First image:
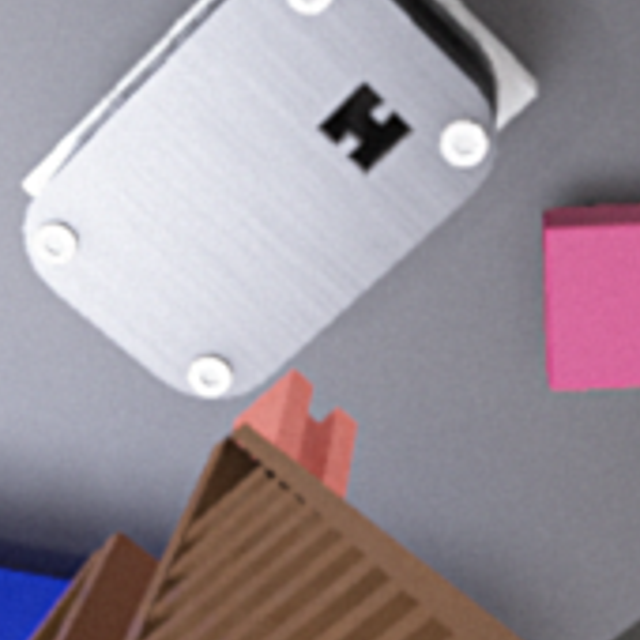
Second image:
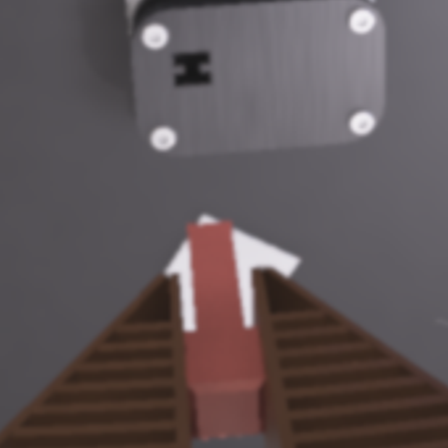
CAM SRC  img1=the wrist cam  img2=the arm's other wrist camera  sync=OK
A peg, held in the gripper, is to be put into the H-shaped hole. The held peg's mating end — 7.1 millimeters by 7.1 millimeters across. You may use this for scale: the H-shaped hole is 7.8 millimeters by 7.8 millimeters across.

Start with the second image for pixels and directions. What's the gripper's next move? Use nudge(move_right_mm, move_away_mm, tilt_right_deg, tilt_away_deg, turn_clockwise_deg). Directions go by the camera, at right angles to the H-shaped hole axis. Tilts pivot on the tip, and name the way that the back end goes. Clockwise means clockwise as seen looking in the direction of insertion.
nudge(0.1, 0.0, 0, 0, 0)

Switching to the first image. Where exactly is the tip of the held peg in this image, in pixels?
(296, 422)

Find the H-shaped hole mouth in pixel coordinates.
(365, 128)

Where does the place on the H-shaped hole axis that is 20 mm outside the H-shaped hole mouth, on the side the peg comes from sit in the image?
(350, 192)

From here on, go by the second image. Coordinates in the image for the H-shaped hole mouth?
(192, 69)

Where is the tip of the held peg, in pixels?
(210, 241)

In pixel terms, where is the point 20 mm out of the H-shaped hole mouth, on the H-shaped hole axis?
(196, 108)

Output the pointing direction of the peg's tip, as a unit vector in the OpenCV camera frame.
[-0.01, -0.32, 0.95]

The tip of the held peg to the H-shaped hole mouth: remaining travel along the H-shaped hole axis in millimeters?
70.3 mm

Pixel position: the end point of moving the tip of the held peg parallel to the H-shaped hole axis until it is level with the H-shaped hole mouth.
(191, 69)

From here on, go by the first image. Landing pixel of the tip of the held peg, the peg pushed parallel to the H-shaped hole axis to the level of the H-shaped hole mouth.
(365, 128)
